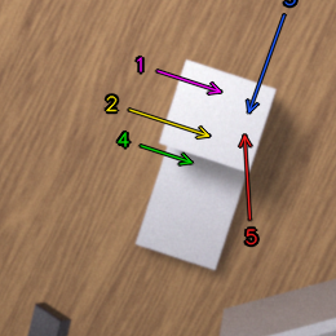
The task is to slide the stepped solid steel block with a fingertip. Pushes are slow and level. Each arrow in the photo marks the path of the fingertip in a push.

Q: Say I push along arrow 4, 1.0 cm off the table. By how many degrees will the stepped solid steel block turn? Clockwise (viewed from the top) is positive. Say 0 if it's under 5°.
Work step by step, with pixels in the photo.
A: The push goes from (140, 145) to (191, 162).
In the photo, it goes mostly right.
The center of mass is at (213, 139).
The push's line passes below the center of mass.
Pushing right, below the center of mass, turns it counterclockwise.
Answer: -15
